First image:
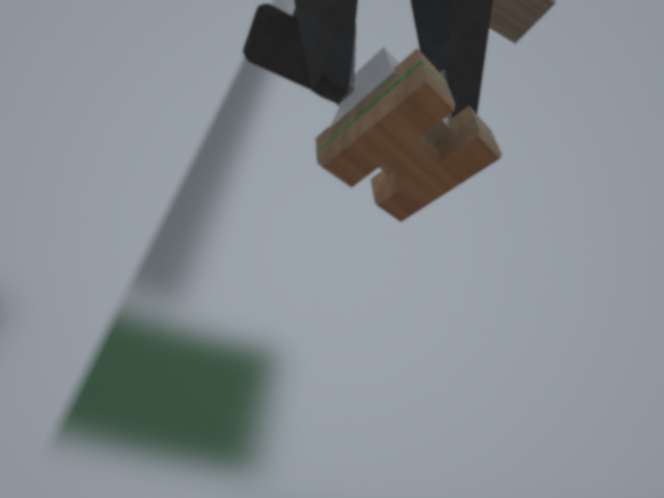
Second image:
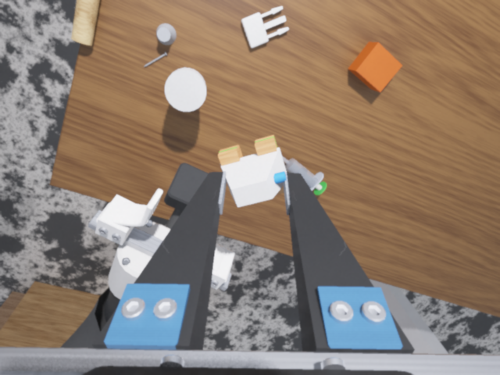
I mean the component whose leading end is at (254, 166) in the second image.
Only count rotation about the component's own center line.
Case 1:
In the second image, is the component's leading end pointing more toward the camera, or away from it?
Away
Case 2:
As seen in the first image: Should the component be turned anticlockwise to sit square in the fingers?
Yes
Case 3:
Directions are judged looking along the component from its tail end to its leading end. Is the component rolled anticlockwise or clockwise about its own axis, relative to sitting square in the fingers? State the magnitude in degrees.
Anticlockwise, 18 degrees
